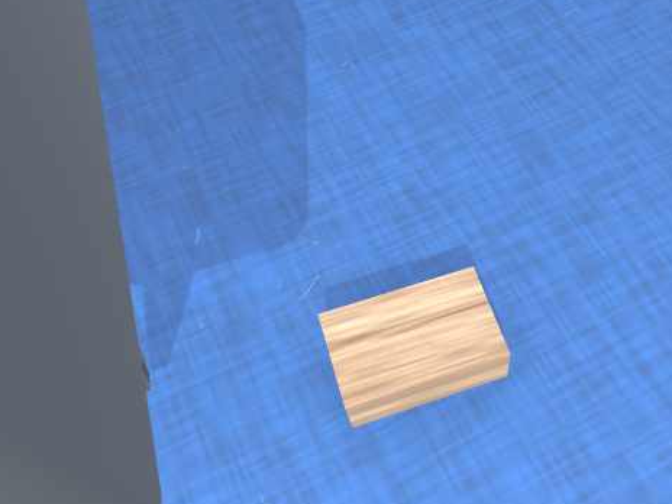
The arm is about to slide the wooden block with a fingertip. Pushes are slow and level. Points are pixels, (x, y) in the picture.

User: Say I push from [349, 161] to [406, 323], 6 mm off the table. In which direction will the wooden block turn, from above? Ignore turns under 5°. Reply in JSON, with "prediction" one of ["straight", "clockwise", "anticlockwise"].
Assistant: {"prediction": "straight"}
